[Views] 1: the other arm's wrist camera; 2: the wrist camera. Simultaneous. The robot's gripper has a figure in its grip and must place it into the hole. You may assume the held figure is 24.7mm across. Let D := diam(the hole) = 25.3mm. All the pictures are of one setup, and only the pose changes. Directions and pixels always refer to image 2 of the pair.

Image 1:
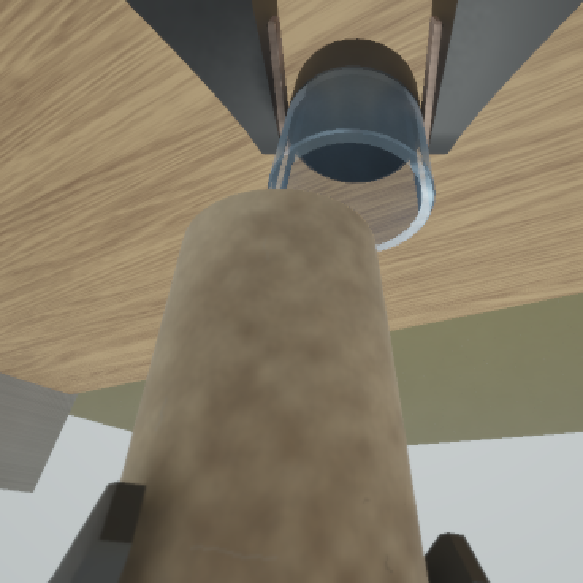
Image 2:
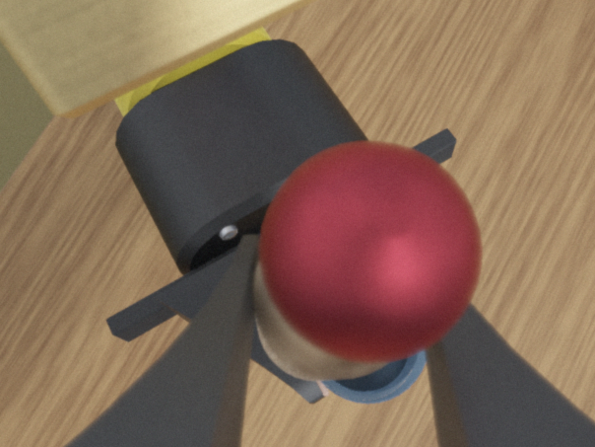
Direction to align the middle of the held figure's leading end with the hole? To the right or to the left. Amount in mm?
right, 11.4 mm

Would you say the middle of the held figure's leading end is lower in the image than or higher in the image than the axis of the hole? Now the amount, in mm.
higher, 2.6 mm

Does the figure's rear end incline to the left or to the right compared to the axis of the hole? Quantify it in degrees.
right, 7 degrees

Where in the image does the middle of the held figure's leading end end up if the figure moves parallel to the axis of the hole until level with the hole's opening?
(320, 327)

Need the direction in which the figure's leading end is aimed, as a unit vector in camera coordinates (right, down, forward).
[-0.13, 0.27, 0.95]

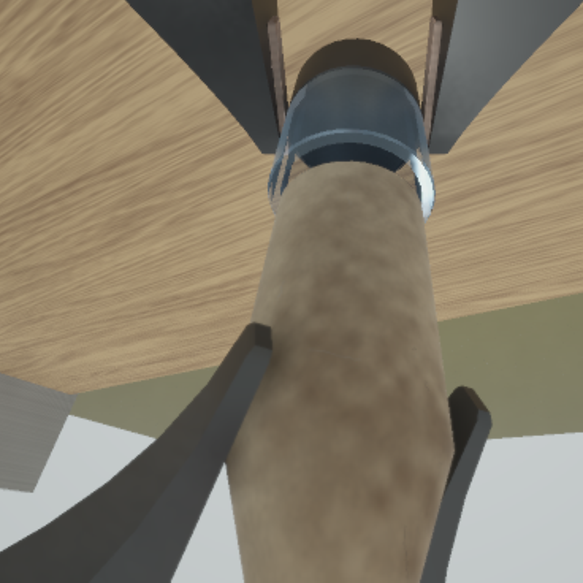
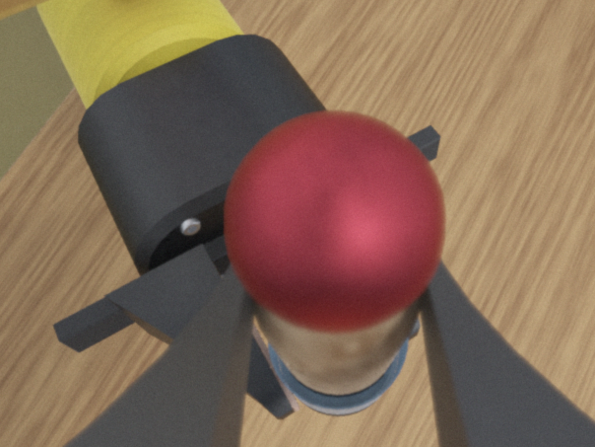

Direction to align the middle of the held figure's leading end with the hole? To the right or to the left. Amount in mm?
0.0 mm

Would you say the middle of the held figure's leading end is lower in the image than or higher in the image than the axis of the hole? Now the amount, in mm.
0.0 mm

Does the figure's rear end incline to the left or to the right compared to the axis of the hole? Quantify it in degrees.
0 degrees

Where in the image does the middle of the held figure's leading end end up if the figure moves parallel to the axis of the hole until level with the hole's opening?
(338, 335)

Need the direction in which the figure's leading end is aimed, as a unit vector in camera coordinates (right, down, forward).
[-0.01, 0.36, 0.93]
